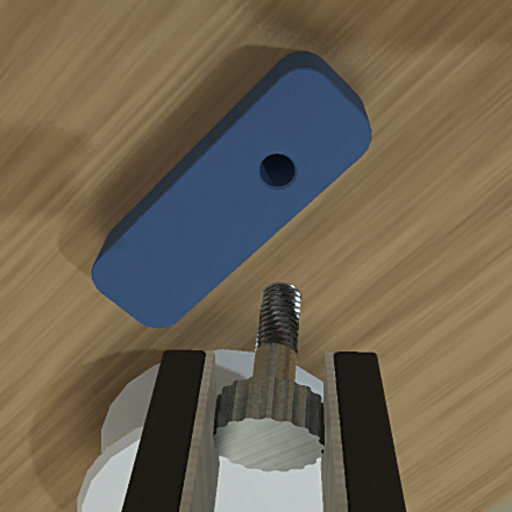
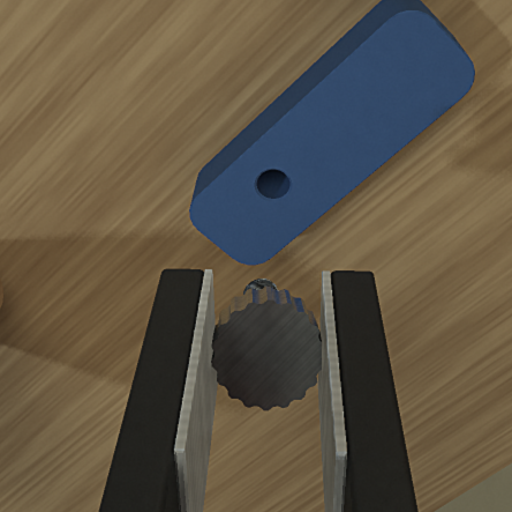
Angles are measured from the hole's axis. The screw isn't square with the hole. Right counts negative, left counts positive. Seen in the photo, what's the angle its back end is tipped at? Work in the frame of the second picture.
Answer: -3°

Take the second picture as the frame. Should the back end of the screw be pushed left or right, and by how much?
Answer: Left, 3°

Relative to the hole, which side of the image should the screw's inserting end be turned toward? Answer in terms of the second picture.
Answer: Right

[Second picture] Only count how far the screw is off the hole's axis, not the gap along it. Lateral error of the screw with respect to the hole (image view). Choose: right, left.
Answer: Left

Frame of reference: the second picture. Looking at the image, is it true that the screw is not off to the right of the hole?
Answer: Yes

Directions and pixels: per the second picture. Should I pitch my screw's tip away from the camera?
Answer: No.

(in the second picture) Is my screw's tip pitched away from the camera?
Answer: Yes.

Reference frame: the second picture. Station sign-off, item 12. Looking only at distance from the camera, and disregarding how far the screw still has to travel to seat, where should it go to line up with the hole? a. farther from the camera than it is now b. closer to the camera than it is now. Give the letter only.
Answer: a

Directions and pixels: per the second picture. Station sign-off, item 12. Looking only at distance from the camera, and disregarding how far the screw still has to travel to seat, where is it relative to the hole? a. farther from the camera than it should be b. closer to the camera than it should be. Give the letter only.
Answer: b

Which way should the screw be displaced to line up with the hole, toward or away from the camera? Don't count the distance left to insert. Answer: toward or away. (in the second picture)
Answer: away
